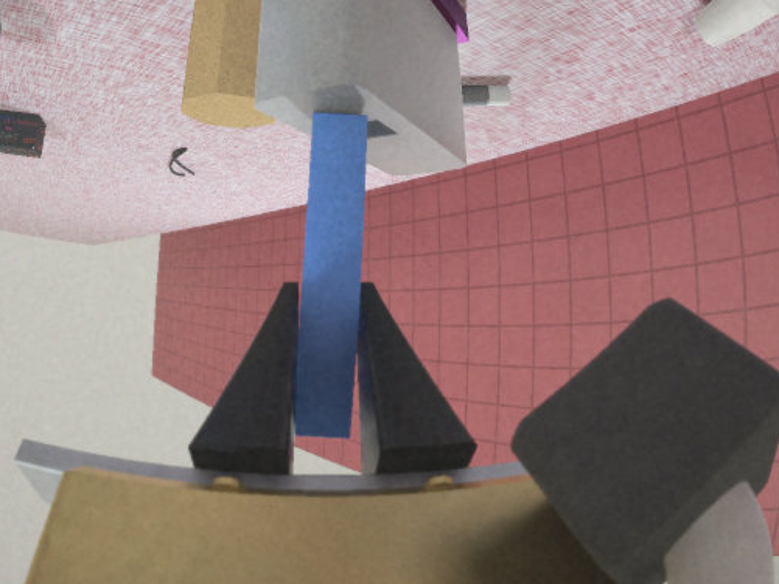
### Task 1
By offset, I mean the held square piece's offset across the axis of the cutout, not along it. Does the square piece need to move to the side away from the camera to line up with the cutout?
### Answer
Yes
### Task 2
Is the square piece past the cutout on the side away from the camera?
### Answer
No
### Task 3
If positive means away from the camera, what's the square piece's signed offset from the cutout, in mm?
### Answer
-14.0 mm
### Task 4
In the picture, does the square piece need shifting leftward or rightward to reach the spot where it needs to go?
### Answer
It needs shifting rightward.
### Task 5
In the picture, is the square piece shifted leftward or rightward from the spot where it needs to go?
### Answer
It's shifted leftward.
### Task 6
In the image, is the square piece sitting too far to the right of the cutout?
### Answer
No
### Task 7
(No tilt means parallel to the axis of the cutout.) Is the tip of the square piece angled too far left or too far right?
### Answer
Too far right
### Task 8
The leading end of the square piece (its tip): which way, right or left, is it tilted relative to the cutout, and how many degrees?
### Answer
Right, 2°
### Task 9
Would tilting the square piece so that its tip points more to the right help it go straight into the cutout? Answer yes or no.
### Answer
no
